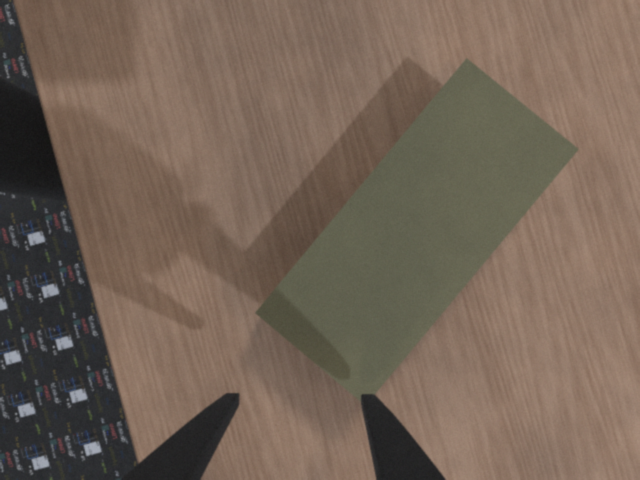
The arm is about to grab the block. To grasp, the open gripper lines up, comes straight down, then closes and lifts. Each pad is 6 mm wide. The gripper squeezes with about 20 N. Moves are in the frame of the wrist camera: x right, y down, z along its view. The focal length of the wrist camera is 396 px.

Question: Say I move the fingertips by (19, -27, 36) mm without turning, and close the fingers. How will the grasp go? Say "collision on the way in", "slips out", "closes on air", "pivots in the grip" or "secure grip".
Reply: collision on the way in
